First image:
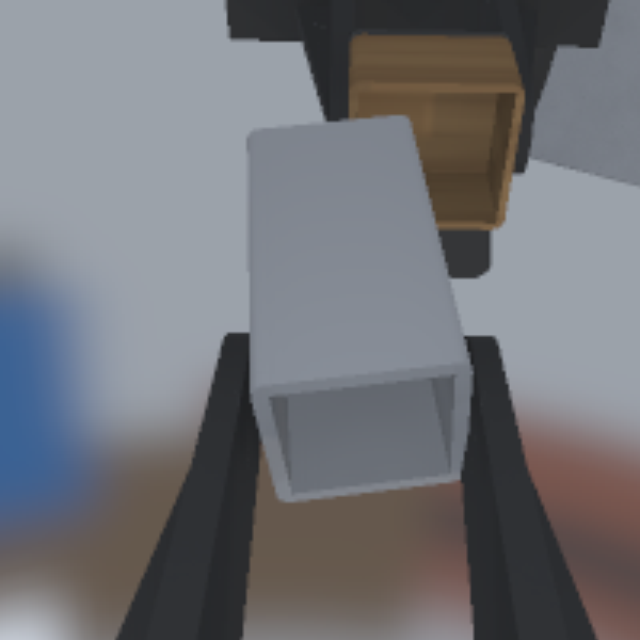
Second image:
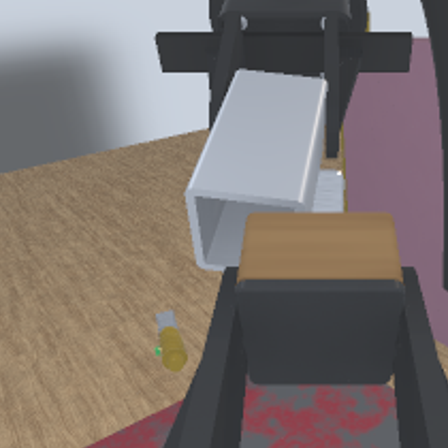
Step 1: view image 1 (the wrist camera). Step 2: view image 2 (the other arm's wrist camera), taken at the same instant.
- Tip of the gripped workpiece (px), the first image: (335, 189)
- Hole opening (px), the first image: (431, 161)
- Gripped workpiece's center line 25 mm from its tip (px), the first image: (346, 277)
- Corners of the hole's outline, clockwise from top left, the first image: (357, 90), (516, 93), (496, 223), (357, 221)
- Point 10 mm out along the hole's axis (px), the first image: (434, 189)
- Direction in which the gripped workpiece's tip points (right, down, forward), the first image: [-0.12, -0.75, 0.65]
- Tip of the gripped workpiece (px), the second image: (246, 237)
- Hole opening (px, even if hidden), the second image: (320, 265)
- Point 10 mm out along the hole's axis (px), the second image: (320, 239)
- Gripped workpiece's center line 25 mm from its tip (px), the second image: (263, 178)
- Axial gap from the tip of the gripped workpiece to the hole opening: 11.3 mm
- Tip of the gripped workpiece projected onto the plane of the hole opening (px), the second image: (242, 267)
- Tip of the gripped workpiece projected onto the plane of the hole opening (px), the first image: (336, 157)

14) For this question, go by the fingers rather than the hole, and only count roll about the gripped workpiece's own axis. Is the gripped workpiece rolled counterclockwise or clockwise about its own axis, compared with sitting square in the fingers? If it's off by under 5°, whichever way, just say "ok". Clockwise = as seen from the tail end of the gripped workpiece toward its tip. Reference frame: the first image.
ok

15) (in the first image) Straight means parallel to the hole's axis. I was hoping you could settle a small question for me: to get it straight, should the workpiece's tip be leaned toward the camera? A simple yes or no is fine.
No

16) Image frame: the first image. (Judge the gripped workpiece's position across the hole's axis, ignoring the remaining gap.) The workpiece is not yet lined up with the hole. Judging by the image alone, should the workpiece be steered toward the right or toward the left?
Toward the right

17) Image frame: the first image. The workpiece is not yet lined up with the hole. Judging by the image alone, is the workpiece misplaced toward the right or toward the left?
Toward the left

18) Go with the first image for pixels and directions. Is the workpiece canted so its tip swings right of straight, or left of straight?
Left

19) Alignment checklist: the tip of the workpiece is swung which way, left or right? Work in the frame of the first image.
left

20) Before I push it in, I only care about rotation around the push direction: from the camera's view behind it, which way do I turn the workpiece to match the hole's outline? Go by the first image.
Clockwise

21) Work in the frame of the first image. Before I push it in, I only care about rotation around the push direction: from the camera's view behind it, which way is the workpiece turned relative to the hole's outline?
Counterclockwise

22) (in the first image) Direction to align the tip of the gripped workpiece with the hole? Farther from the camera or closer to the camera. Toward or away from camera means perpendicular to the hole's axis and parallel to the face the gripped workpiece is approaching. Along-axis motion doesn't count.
Farther

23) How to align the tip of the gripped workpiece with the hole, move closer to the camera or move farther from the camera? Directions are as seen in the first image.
Farther

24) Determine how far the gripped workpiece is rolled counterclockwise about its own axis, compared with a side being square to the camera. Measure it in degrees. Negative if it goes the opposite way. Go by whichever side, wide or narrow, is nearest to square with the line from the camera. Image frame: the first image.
-1
